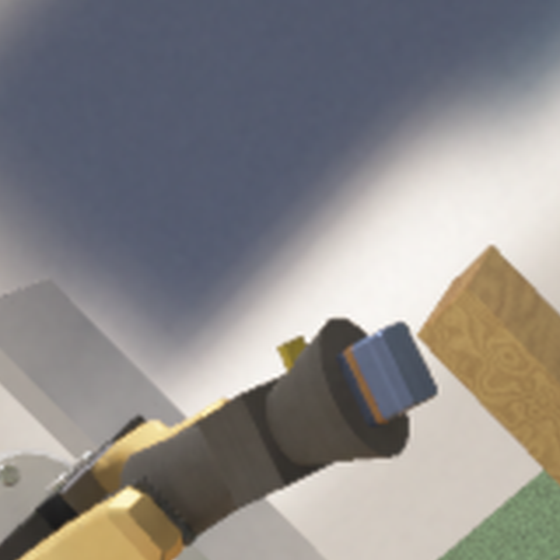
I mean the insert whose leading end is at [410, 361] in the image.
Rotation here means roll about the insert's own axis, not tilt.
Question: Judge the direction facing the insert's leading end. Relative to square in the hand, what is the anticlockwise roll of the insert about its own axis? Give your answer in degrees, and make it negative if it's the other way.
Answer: -17
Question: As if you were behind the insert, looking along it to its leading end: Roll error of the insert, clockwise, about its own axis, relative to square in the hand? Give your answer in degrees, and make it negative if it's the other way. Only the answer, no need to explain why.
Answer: -17
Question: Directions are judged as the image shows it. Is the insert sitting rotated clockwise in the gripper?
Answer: yes
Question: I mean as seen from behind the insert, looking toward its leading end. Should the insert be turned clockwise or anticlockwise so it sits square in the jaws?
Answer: clockwise
